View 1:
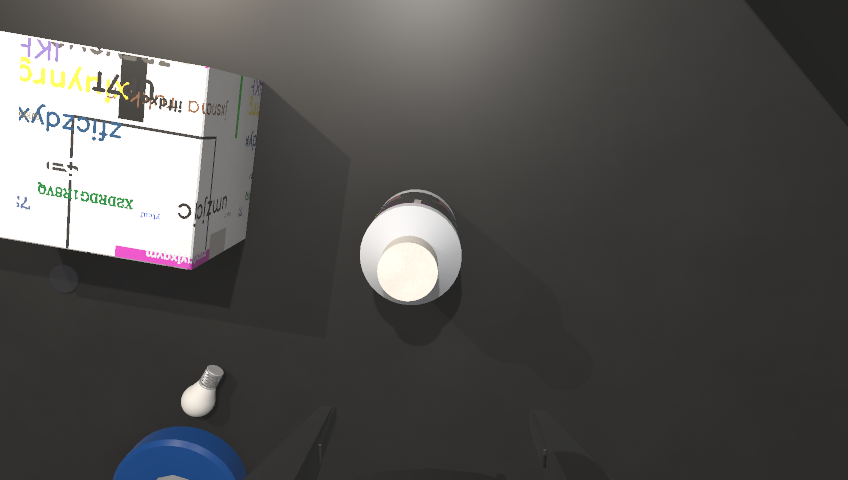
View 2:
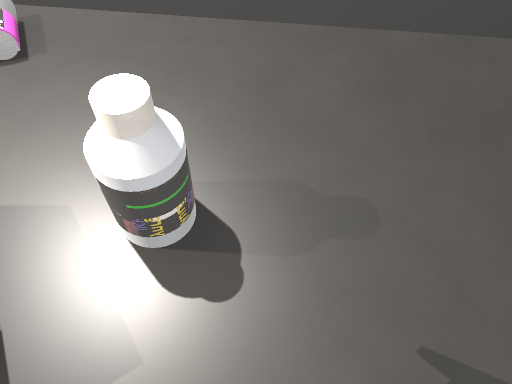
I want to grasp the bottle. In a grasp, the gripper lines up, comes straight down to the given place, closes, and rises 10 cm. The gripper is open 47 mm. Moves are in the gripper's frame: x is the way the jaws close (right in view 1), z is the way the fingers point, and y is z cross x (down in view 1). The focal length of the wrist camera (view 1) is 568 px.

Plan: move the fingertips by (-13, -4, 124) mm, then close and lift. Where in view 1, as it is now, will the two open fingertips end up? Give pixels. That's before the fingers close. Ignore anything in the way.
(354, 270) and (457, 271)

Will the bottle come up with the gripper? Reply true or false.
false
